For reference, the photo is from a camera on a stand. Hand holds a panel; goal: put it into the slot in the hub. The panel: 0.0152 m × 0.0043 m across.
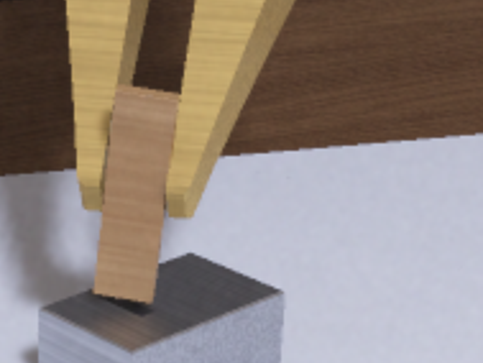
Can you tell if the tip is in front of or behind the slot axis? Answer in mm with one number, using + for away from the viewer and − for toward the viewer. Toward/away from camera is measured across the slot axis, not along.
-1.3
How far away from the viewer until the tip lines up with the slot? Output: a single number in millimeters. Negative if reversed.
1.3
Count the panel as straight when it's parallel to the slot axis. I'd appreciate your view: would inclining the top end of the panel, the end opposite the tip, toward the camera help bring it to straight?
No
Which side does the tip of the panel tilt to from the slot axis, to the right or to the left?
left
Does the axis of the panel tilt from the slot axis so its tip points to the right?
no
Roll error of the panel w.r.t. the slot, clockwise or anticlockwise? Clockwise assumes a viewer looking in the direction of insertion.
anticlockwise
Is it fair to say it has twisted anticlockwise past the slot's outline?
Yes
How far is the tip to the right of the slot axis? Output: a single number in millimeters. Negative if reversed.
-0.8
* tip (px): (123, 294)
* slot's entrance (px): (126, 304)
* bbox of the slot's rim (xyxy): [98, 291, 155, 316]
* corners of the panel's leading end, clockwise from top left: (96, 285), (154, 296), (151, 304), (93, 293)
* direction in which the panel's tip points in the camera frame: [-0.08, 0.82, 0.57]
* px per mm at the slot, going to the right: 3.9
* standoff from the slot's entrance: 3.2 mm
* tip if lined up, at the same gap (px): (127, 292)
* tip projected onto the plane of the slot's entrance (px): (123, 306)
